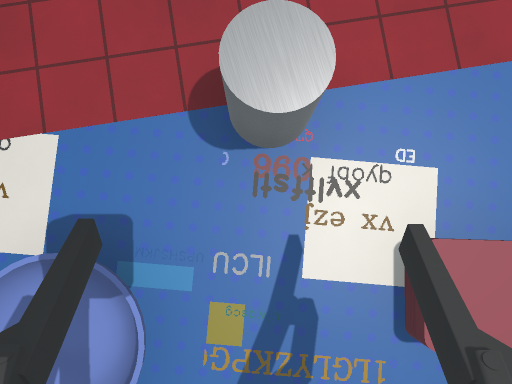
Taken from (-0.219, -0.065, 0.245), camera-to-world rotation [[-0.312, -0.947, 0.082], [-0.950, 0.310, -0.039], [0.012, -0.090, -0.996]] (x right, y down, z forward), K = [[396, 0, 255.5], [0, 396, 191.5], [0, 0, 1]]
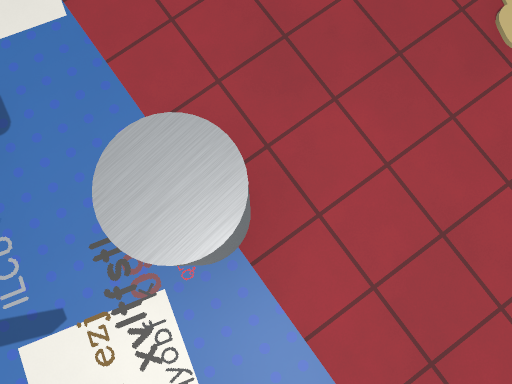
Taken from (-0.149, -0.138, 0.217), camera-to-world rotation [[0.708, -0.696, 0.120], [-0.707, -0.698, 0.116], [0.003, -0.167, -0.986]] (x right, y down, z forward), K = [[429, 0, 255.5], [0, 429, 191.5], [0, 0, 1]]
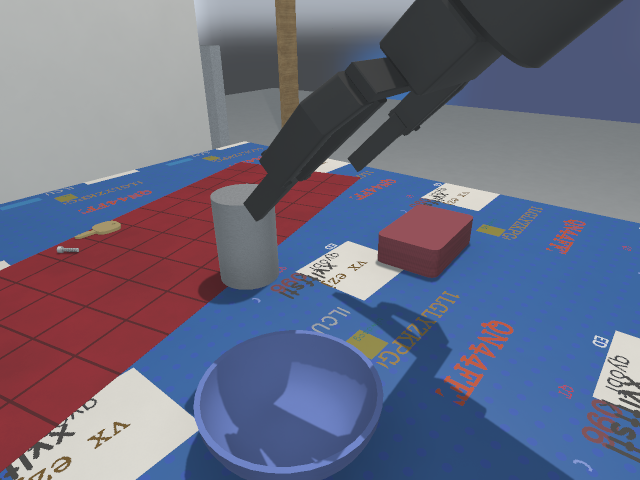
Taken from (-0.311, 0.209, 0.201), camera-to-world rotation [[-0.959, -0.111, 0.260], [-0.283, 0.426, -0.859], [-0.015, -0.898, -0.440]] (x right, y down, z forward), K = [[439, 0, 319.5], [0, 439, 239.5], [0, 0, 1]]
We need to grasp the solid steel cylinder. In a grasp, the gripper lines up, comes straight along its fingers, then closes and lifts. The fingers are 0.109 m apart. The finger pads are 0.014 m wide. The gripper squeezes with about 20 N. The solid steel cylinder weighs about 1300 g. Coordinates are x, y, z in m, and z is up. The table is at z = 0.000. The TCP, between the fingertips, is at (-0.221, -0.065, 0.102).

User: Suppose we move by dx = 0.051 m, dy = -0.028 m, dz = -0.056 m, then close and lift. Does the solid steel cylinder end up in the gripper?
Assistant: No.
